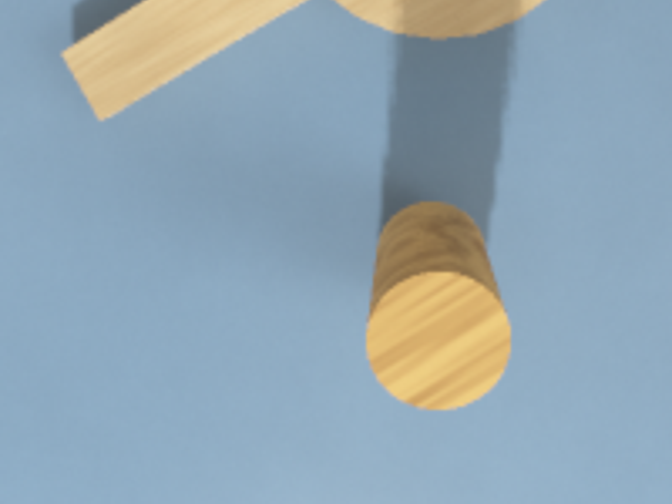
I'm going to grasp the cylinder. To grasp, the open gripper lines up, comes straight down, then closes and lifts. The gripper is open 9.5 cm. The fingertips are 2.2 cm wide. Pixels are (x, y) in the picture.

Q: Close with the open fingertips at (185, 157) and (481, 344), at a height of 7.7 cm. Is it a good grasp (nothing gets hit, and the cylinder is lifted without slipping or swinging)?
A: No
